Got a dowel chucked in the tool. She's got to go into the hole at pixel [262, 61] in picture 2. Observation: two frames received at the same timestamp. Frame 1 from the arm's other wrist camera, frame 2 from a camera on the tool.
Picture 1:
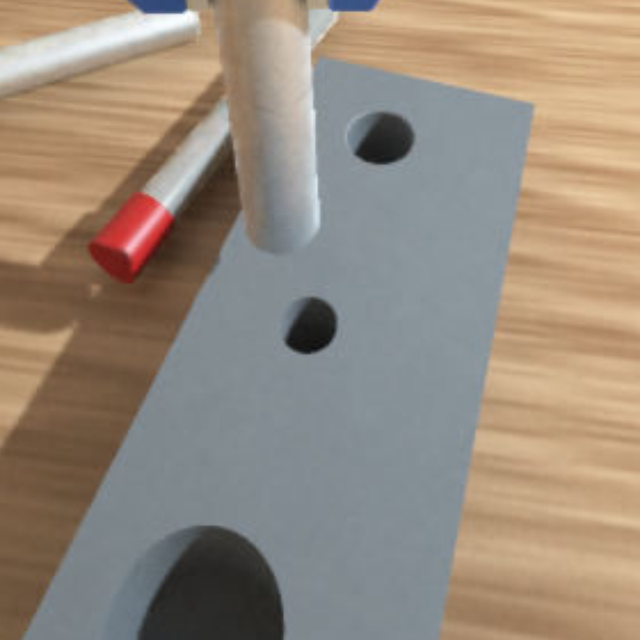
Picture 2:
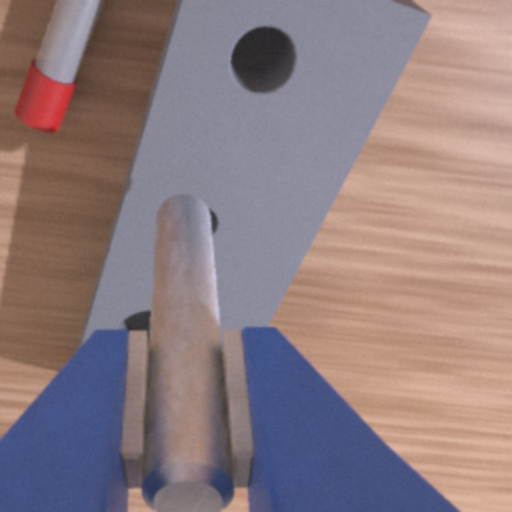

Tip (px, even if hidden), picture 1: (282, 226)
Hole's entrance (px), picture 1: (379, 136)
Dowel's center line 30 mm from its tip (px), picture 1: (267, 73)
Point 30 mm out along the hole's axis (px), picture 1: (380, 5)
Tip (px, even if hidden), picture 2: (183, 215)
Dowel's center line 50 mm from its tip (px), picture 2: (186, 397)
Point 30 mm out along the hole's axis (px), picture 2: (282, 121)
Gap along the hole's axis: 11 mm
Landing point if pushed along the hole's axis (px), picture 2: (183, 189)
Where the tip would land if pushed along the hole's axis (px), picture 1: (288, 271)
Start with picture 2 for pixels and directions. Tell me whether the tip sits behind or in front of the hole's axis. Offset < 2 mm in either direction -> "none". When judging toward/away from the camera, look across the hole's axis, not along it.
Behind
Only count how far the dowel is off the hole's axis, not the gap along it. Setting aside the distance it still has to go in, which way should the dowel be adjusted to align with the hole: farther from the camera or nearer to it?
Nearer
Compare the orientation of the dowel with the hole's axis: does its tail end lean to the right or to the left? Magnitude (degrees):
Right, 1°
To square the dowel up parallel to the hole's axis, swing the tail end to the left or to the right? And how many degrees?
Left, 1°
